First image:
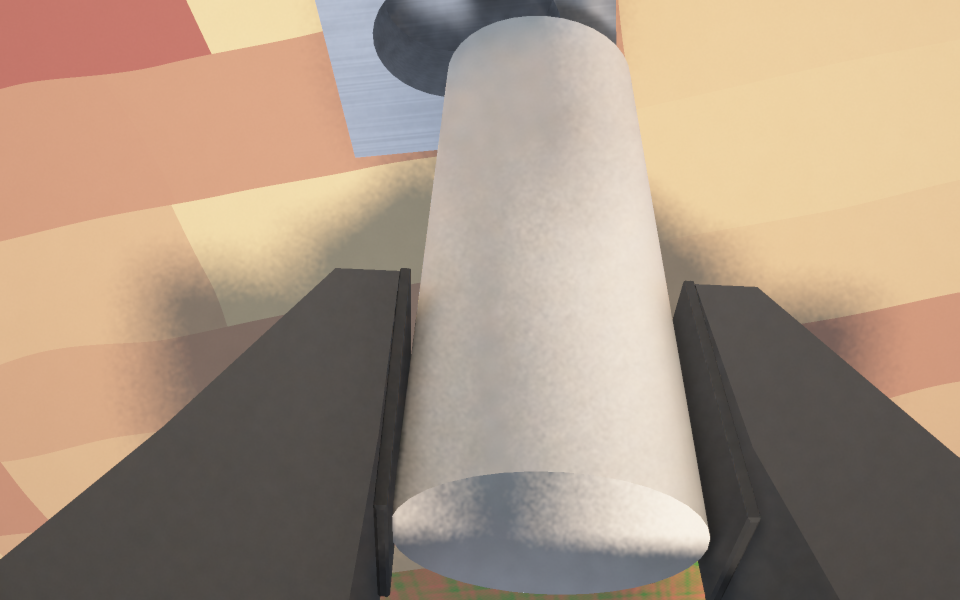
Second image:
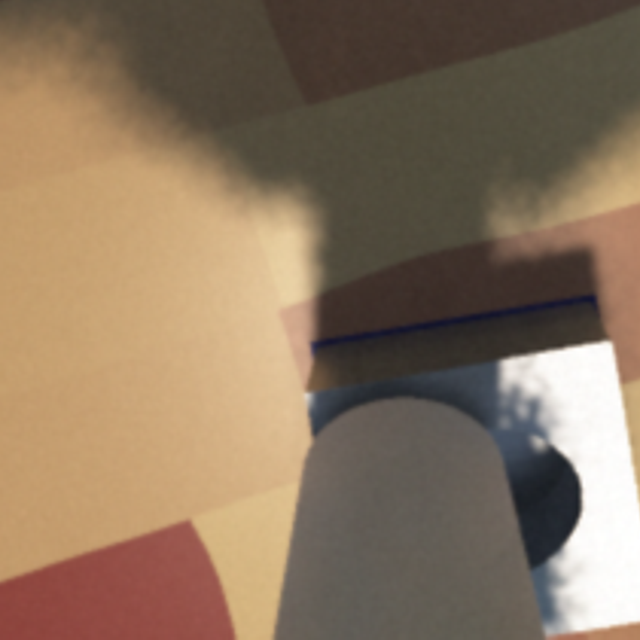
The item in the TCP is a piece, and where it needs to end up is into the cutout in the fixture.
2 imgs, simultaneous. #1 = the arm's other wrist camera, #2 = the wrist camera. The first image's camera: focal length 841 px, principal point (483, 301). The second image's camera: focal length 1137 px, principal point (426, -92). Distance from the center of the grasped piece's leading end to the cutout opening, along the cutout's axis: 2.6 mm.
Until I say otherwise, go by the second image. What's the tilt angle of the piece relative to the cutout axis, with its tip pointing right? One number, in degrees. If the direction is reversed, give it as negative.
-1.6
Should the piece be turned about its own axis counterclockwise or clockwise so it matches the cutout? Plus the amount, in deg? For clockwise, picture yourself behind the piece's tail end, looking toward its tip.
9.9 degrees counterclockwise
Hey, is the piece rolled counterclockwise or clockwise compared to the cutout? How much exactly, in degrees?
9.9 degrees clockwise
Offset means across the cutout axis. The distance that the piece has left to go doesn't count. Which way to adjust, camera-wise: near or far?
Far.
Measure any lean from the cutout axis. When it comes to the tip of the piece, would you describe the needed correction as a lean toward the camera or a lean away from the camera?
Toward
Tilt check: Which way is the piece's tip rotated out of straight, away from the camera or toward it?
The tip is rotated 2.1° away from the camera.
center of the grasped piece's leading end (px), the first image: (538, 80)
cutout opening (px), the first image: (466, 34)
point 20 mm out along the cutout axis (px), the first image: (463, 100)
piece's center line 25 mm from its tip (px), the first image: (540, 177)
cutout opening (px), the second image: (483, 506)
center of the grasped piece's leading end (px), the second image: (403, 474)
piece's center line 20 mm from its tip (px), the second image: (405, 545)
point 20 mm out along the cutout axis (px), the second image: (493, 586)
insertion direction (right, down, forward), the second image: [-0.01, 0.03, 1.00]
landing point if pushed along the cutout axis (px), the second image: (403, 466)
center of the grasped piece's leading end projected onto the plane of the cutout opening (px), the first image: (538, 71)
